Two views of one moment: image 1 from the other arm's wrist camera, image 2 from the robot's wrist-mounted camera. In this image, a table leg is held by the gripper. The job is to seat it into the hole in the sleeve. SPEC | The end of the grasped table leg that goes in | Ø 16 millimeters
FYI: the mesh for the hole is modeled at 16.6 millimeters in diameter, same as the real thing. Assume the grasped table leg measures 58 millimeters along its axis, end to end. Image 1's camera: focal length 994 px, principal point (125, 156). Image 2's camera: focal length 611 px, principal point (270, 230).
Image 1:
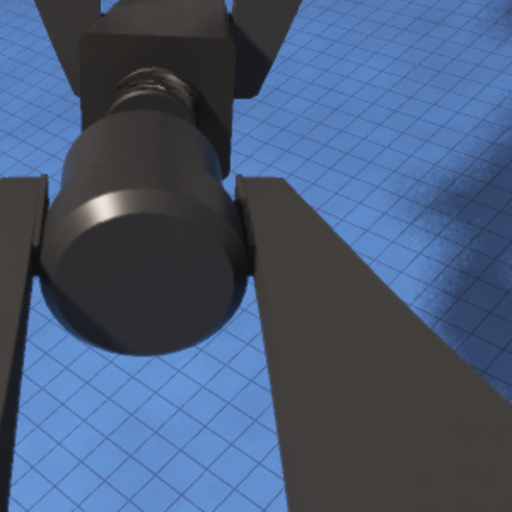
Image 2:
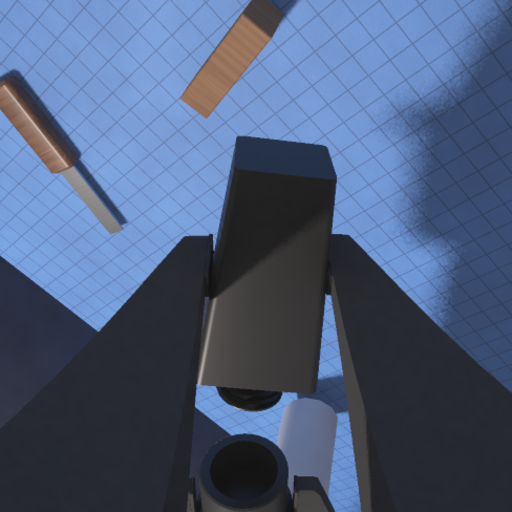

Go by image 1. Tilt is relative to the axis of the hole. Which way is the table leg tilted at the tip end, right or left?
Left

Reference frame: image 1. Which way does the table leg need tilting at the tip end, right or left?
Right

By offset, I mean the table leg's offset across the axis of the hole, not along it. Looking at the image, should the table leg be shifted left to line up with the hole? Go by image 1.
Yes

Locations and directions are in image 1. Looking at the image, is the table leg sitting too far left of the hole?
No

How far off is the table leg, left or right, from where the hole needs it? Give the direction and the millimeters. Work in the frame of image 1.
1.4 mm right

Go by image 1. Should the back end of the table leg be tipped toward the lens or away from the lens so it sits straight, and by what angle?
Toward the lens, 5.9°

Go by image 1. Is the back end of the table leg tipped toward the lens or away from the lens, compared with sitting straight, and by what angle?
Away from the lens, 5.9°

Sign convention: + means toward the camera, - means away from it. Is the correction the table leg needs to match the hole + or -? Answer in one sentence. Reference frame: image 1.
The correction is +.
